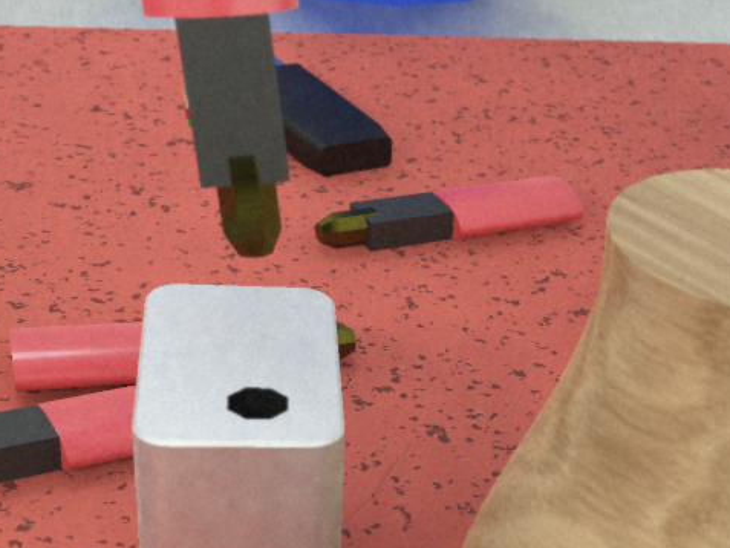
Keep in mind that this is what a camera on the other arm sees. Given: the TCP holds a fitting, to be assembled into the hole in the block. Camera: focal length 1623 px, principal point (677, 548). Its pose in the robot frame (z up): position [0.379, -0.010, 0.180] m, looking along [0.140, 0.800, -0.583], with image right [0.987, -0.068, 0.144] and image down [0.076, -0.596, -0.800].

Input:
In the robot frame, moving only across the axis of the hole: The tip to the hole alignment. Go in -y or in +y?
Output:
+y

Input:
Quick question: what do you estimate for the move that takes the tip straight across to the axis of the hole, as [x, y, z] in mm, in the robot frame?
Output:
[-0.5, 4.3, 0.0]

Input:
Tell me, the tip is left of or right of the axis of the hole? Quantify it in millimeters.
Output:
0 mm

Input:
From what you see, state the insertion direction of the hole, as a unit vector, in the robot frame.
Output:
[0.00, 0.00, -1.00]

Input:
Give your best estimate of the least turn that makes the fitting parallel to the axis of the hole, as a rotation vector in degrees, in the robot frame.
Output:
[9, 9, 0]

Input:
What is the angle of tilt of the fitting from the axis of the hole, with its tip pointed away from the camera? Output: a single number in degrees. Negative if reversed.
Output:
-10

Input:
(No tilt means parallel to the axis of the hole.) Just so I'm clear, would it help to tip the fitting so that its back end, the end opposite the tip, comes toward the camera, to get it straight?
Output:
Yes

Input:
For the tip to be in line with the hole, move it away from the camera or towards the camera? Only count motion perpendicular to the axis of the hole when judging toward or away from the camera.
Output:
away

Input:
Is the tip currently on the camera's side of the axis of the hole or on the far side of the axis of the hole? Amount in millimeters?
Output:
camera's side, 4 mm

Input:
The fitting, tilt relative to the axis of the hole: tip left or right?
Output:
right

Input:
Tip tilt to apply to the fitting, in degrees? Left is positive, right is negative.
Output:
+7°
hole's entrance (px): (257, 403)
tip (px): (255, 252)
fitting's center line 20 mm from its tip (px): (229, 63)
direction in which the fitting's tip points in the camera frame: [0.02, 0.89, 0.46]
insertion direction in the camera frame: [-0.14, 0.80, 0.58]
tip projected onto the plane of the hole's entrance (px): (257, 423)
